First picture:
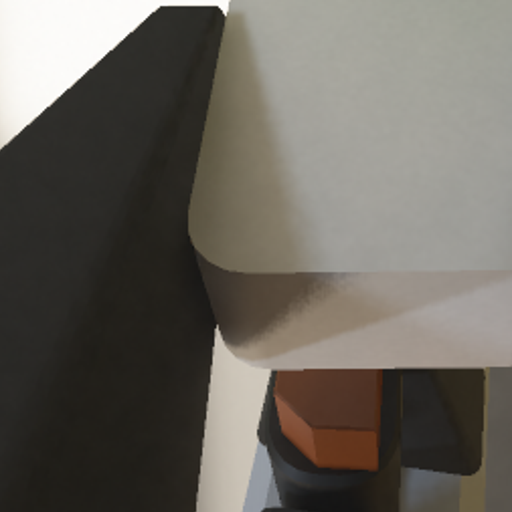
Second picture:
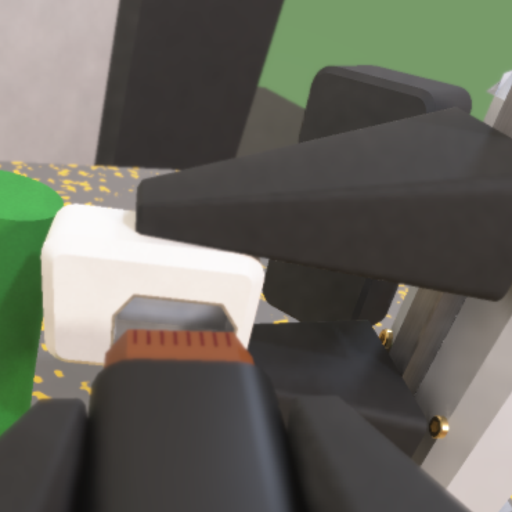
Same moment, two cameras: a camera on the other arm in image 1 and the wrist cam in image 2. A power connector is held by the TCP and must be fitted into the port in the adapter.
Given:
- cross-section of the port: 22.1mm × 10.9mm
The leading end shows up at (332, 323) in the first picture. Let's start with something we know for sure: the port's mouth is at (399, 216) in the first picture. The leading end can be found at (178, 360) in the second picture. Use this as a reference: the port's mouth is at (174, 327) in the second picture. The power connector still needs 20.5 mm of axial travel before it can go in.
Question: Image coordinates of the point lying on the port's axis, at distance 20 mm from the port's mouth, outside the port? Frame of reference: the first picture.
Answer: (398, 324)
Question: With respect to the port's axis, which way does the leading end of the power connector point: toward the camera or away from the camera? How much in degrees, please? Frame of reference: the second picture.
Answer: 0 degrees
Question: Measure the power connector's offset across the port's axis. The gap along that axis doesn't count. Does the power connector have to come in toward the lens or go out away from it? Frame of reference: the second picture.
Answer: out
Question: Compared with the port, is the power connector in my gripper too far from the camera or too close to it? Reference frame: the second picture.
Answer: It's too close to the camera.
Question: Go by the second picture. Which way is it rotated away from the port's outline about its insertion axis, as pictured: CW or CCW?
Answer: CCW
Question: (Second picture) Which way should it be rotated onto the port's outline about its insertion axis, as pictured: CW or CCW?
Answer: CW
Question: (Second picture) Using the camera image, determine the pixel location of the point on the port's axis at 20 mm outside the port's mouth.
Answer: (175, 394)
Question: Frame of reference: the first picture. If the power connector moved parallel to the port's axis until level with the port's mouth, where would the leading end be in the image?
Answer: (321, 213)
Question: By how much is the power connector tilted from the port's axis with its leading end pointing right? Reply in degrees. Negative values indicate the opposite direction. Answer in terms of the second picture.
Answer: -2
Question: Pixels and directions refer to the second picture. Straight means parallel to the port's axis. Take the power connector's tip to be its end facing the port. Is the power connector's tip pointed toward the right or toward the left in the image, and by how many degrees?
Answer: Toward the left, 2°
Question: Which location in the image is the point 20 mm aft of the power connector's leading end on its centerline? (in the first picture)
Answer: (341, 407)
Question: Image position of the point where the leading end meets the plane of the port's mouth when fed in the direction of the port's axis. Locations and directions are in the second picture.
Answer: (177, 293)
